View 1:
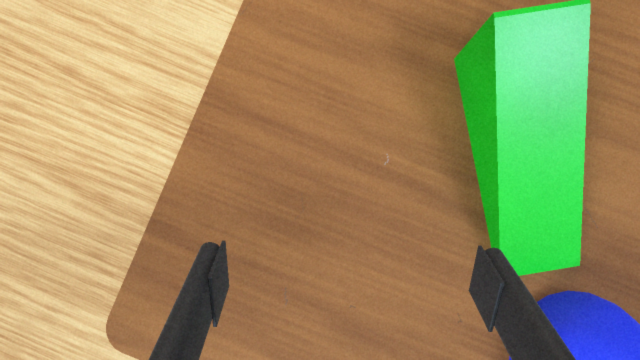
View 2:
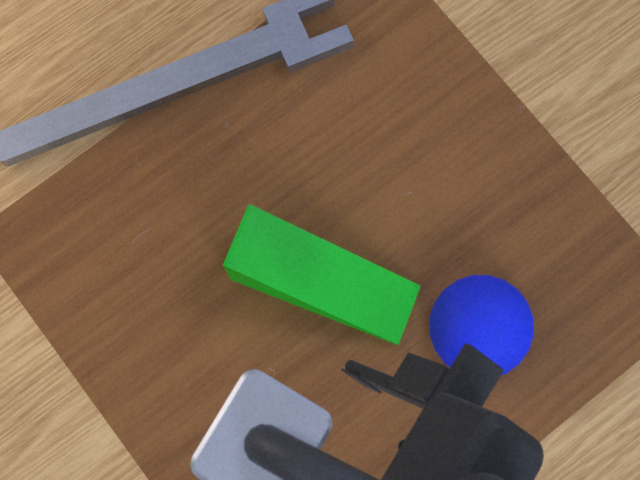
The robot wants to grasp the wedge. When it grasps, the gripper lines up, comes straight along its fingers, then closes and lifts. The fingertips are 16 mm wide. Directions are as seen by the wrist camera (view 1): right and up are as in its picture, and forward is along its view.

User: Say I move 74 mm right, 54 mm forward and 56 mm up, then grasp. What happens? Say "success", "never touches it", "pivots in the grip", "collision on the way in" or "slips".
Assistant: success

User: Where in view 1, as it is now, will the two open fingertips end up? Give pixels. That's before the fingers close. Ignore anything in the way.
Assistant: [434, 103] and [604, 107]
